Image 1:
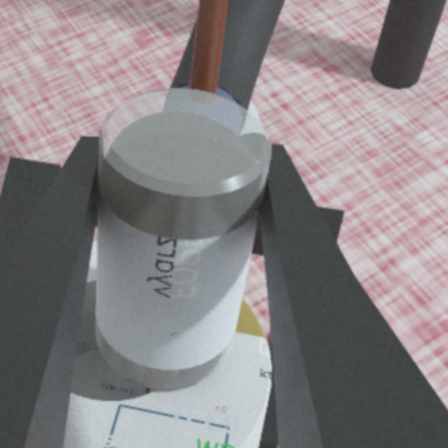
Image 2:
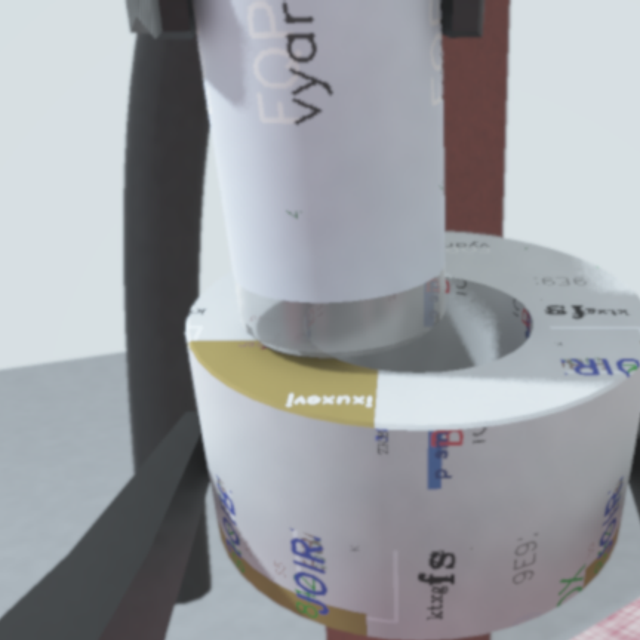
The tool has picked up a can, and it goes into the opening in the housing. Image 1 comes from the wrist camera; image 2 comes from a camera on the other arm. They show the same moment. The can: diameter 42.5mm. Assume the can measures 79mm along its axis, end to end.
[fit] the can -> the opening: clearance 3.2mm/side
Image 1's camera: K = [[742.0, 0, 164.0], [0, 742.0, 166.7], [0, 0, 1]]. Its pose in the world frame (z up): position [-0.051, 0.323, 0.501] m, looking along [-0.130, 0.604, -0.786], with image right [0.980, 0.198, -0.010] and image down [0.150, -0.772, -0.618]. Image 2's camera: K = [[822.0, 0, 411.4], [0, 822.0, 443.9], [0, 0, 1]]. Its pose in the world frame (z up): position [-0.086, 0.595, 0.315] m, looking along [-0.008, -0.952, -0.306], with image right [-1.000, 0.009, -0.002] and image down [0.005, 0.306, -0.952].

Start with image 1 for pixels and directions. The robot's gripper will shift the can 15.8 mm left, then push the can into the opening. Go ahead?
Not yet. Tilt the can's back end 3 degrees away from the camera, pivoting on its leading end. Then make that move, and slide it straight in.
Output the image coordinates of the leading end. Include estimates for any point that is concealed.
(163, 334)
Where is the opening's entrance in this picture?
(113, 334)
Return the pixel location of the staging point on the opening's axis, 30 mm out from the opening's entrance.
(113, 265)
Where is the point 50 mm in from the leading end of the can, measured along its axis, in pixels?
(176, 217)
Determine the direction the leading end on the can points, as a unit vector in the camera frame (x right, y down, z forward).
[-0.07, 0.77, 0.63]
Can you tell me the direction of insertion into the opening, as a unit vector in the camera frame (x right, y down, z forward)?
[-0.04, 0.80, 0.60]
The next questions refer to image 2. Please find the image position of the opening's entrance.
(418, 318)
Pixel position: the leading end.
(344, 318)
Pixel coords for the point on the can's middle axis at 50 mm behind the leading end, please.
(322, 56)
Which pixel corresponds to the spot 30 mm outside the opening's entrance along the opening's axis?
(419, 176)
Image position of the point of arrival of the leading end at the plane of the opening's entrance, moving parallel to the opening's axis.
(344, 324)
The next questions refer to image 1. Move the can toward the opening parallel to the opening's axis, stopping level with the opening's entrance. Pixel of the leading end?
(163, 337)
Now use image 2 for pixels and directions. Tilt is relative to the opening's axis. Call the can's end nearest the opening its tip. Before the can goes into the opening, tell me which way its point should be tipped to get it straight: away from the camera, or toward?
Away
